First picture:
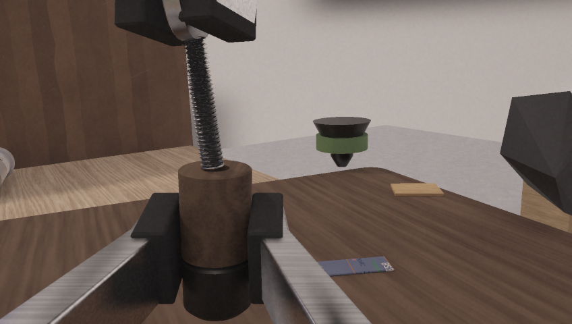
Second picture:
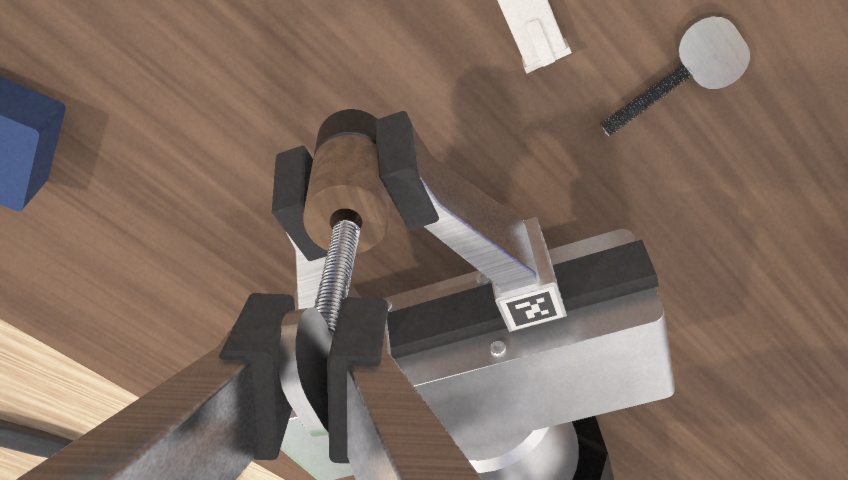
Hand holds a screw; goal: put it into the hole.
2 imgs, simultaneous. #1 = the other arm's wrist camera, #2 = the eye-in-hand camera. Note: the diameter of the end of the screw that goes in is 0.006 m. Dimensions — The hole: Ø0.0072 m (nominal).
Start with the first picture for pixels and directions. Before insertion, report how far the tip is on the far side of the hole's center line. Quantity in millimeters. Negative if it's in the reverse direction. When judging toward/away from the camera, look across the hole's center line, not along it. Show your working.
The first picture: tip at (212, 166), hole at (215, 168)
The second picture: tip at (346, 229), hole at (345, 222)
Let g be the gap along the axis, d the offset away from the first picture's camera, and s the offset to the right in the first picture
s ≈ -0.6 mm
In the first picture it looks 0.4 mm out along the axis: 0.97 g + 0.25 d = 0.4
In the second picture it looks 1.7 mm out along the axis: 0.57 g - 0.66 d - 0.49 s = 1.7
Solving: g = 0.8 mm, d = -1.5 mm
Answer: -1.5
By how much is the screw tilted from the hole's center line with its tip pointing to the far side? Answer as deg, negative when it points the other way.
1
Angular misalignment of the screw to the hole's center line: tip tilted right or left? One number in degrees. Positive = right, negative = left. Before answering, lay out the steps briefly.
Tip at (212, 166)
30 mm back along its center line: (194, 43)
If it were straight, that would be at (210, 42)
The difference has a component of 16.0 px left
At about 4.36 px/mm, that's 16.0 / 4.36 = 3.7 mm
Its rear end leans asin(3.7 / 30) = 7° that way, so its tip points right
Answer: 7
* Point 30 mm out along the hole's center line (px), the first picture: (212, 45)
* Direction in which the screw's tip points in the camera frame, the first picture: [0.10, 0.96, 0.27]
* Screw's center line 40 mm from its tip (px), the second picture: (314, 374)
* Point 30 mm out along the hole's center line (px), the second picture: (337, 314)
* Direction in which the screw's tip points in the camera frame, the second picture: [0.06, -0.64, 0.76]
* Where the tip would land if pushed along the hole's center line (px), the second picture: (347, 227)
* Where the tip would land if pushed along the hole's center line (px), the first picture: (212, 169)
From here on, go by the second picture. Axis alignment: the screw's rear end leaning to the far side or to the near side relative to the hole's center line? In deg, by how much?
Far side, 5°
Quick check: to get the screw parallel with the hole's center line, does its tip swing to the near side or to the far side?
Far side
